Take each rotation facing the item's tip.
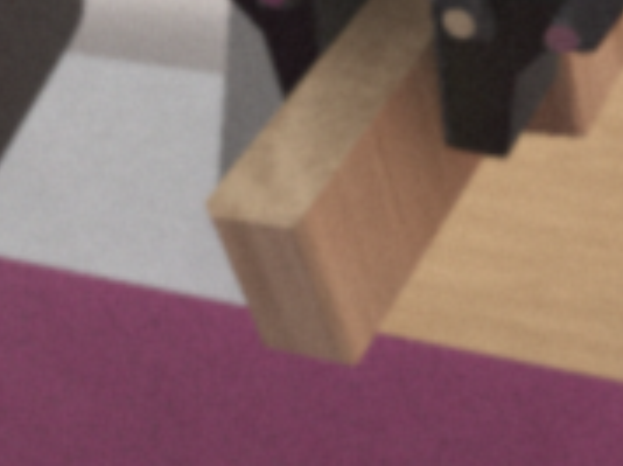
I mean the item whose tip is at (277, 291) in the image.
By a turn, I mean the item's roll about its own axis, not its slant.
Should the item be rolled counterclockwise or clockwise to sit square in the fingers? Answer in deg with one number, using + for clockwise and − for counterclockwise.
8
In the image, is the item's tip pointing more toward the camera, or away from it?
Toward
